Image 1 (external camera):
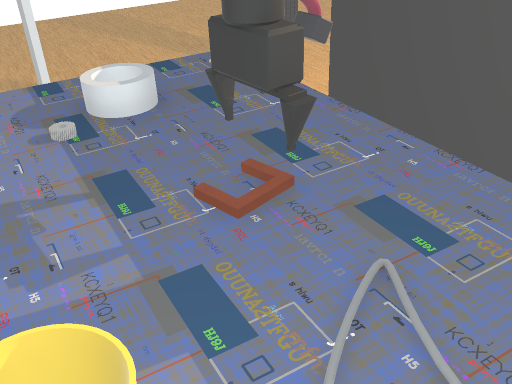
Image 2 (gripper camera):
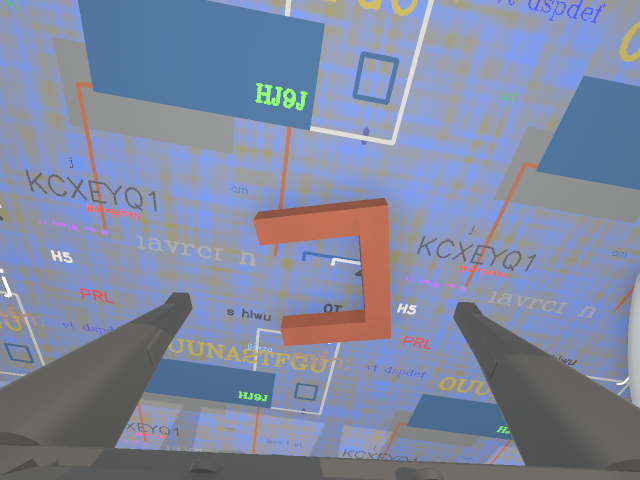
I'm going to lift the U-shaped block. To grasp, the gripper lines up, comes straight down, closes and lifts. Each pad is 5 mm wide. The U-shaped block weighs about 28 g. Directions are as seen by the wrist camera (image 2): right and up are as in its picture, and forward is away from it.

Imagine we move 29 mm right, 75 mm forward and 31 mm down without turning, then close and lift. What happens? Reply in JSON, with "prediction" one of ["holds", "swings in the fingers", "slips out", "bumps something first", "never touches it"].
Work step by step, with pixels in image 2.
Open fingertips: [290, 325] and [444, 330]
Their height above the table: 4 mm
Way in: a finger hits the U-shaped block at [288, 336].
Answer: {"prediction": "bumps something first"}

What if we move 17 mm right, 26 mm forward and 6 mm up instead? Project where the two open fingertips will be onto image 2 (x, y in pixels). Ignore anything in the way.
[253, 276] and [464, 283]

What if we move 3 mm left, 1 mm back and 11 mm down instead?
[182, 329] and [447, 339]
